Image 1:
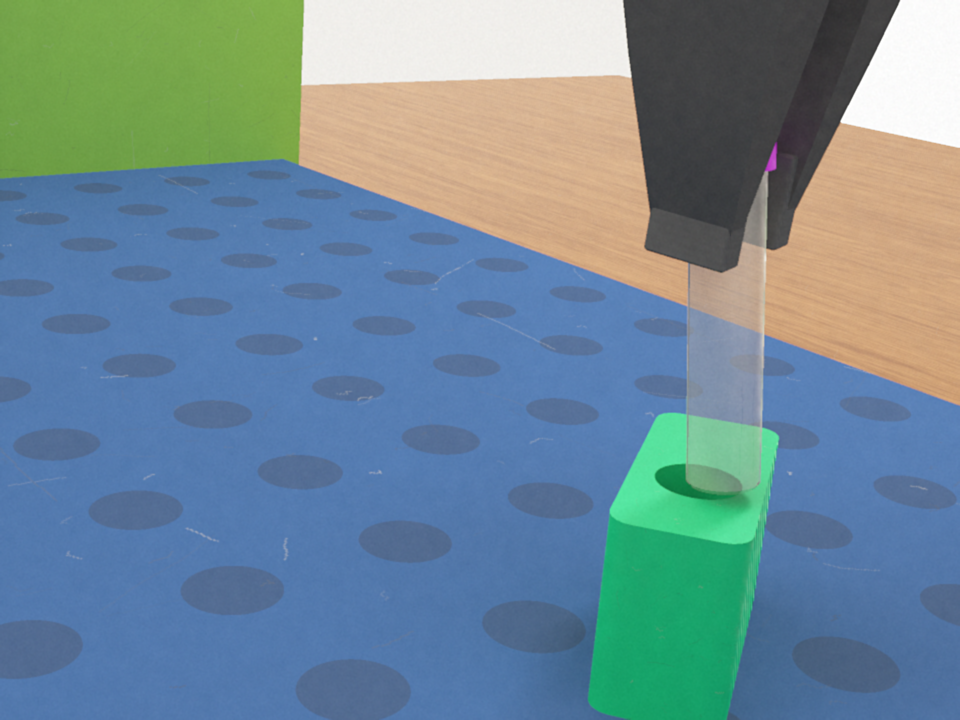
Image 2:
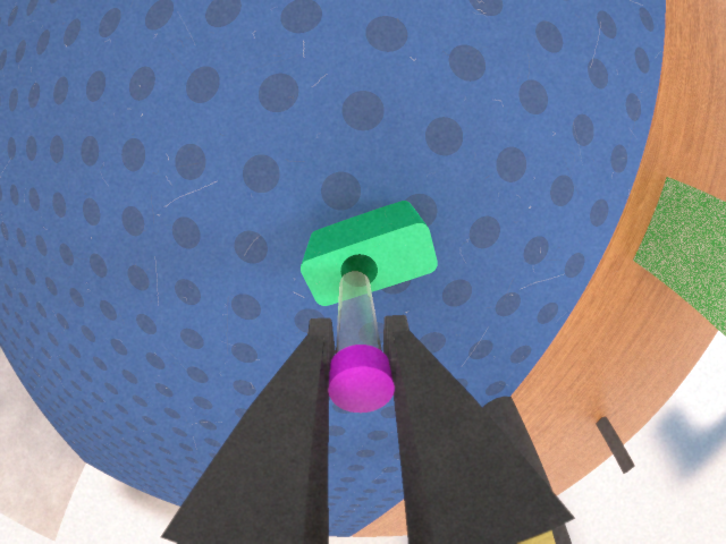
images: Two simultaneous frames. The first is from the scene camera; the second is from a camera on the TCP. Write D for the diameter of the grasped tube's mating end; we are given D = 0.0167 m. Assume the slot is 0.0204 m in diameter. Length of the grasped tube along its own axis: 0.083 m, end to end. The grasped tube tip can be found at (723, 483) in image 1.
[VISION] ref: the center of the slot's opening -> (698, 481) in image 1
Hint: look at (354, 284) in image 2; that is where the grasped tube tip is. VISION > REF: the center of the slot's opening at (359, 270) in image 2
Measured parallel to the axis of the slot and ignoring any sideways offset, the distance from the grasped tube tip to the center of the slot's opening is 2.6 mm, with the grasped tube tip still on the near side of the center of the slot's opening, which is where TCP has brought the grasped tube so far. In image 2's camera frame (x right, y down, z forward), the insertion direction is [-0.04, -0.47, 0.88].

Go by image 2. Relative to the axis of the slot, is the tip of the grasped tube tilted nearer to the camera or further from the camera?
further

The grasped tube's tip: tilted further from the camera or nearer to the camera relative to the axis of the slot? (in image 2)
further

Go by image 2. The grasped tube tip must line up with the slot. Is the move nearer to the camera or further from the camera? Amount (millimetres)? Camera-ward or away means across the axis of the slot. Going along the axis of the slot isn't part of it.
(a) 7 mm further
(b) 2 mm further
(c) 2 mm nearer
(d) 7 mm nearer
d

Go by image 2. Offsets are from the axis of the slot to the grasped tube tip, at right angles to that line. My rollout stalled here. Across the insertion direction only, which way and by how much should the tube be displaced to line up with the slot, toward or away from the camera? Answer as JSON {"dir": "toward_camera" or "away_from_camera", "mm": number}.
{"dir": "toward_camera", "mm": 7}

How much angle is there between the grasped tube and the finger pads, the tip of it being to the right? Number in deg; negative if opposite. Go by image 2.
-0.8

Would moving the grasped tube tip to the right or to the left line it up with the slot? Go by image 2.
right

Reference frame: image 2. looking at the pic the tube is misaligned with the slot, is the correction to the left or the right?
to the right

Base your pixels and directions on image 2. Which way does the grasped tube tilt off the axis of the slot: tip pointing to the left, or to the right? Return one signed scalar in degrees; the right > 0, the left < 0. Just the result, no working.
-0.6

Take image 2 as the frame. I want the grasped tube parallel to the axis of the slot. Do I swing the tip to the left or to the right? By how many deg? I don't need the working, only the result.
right, 0.6 degrees
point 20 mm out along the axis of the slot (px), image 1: (709, 400)
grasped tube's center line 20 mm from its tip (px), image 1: (724, 398)
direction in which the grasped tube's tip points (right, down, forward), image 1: [0.03, 0.97, 0.24]
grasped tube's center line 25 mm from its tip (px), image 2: (355, 305)
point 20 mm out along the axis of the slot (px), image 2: (360, 290)
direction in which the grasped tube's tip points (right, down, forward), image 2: [-0.05, -0.35, 0.93]
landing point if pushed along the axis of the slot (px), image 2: (354, 282)
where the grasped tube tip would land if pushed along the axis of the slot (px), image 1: (721, 493)

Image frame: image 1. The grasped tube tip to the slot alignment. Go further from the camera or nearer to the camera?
further
